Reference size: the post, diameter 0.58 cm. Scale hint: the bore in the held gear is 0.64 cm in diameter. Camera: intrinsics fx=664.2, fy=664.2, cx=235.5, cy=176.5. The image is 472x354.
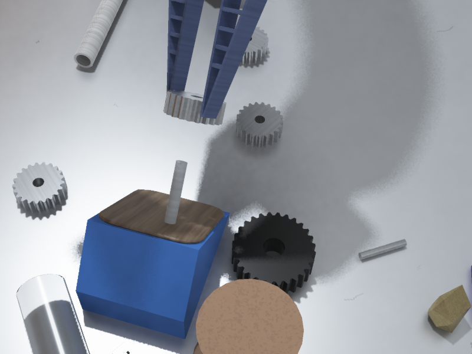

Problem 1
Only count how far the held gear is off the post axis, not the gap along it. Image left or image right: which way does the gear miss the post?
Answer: Image right
